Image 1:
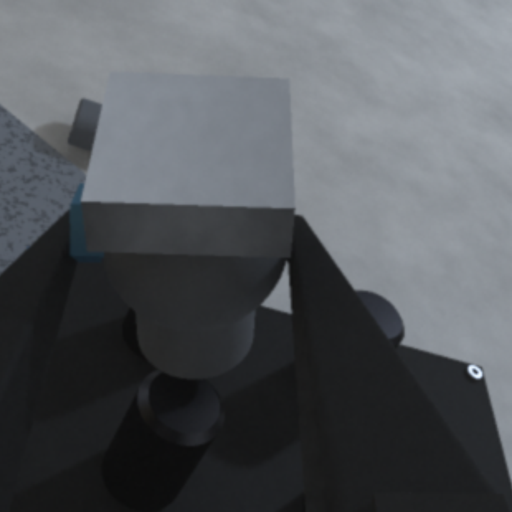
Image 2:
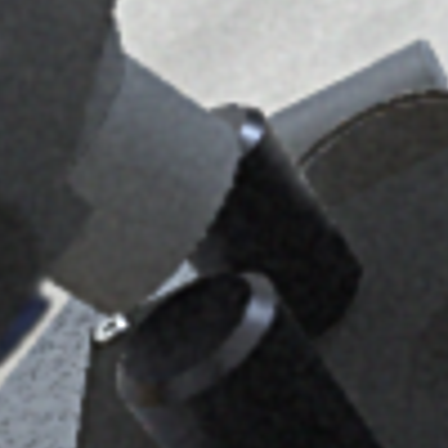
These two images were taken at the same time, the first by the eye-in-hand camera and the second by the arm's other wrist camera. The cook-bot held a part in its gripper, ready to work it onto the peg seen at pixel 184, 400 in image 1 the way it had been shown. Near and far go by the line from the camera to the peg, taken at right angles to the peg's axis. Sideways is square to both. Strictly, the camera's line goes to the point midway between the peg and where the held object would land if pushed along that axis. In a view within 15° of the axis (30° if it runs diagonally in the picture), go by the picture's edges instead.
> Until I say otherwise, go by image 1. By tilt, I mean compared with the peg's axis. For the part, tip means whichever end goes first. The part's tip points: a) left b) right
b

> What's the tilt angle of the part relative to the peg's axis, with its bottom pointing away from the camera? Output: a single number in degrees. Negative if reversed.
9

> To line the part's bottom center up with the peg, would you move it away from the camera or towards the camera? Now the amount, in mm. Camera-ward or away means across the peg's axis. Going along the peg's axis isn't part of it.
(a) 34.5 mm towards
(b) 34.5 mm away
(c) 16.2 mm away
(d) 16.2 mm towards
d

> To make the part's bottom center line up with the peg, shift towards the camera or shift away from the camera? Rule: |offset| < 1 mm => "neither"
towards
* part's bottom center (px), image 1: (195, 332)
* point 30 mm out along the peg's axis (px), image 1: (229, 323)
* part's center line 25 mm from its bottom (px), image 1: (195, 264)
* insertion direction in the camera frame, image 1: [-0.39, 0.70, 0.60]
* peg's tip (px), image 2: (186, 326)
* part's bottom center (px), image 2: (168, 219)
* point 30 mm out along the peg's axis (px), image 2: (51, 140)
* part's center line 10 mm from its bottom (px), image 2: (107, 179)
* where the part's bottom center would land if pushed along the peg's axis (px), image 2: (190, 250)
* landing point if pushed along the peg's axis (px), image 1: (188, 345)
